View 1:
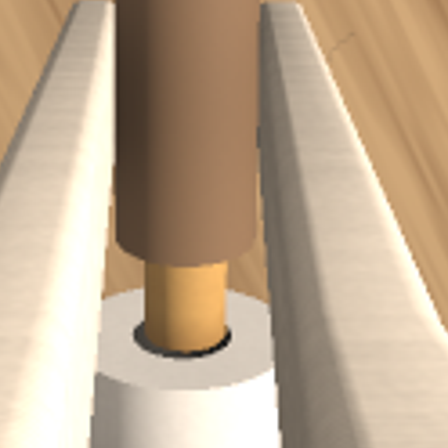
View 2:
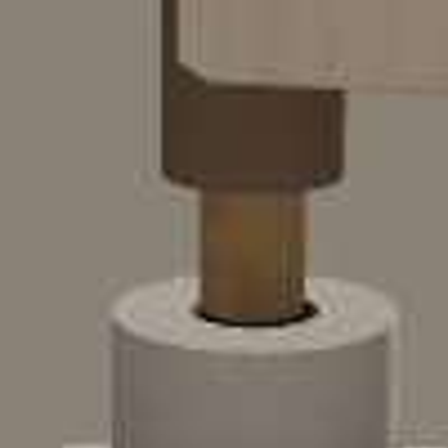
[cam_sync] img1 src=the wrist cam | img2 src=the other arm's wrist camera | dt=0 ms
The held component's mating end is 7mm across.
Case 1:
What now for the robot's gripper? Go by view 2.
It's lined up and straight, so slide it straight in.
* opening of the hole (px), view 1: [182, 334]
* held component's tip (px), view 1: [184, 332]
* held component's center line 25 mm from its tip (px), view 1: [186, 56]
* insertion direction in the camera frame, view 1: [0.00, 0.96, 0.28]
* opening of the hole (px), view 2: [254, 310]
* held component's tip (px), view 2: [252, 306]
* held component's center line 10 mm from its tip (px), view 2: [253, 158]
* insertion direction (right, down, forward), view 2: [0.00, 0.95, 0.31]
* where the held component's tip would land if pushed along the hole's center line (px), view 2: [252, 309]
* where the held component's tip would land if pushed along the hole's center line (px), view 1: [184, 334]
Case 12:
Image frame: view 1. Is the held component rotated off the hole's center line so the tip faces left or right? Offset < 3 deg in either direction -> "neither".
neither
